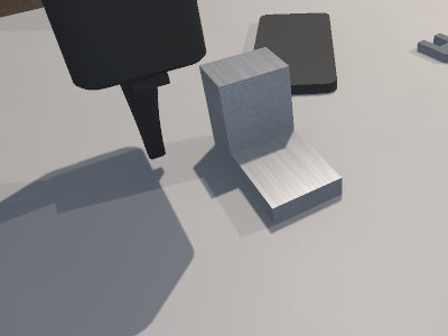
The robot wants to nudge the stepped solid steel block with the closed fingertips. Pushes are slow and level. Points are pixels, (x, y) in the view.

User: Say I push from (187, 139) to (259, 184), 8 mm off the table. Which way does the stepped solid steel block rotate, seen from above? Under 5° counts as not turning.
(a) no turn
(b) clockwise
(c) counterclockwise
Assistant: c

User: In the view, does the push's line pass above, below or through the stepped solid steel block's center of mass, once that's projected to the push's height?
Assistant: Below it
